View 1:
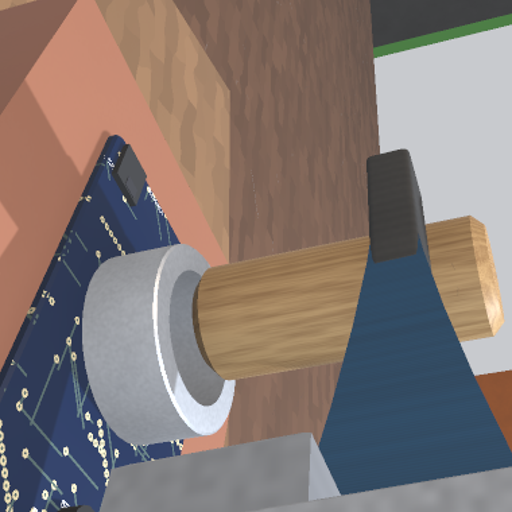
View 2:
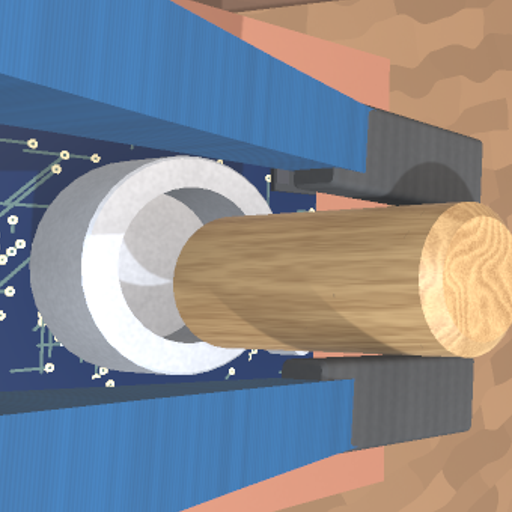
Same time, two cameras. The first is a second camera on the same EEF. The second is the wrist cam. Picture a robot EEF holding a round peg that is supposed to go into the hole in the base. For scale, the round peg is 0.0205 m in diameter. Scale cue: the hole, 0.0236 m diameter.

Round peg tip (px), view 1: [211, 325]
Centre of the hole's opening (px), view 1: [200, 337]
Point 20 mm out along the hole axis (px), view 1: [310, 317]
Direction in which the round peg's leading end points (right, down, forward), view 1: [-0.96, 0.20, 0.22]
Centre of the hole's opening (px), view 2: [195, 264]
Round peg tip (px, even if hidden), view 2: [226, 282]
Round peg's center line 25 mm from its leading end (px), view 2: [341, 280]
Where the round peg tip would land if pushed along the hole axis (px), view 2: [225, 282]
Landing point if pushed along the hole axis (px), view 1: [210, 325]
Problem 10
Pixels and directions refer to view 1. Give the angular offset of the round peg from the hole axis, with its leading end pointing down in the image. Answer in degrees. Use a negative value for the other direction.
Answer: 0
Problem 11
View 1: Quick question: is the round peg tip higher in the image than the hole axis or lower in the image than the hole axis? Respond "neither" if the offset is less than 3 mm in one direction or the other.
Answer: neither
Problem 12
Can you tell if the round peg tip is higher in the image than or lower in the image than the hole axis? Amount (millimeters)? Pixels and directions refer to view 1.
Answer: Higher, 1.7 mm
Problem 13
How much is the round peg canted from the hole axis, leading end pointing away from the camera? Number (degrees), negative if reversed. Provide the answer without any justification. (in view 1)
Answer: 1
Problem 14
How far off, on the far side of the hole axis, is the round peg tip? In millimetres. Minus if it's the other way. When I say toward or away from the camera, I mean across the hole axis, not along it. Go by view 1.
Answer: 5.6
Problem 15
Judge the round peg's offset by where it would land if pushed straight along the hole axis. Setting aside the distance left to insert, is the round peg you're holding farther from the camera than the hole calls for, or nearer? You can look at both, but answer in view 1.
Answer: Farther
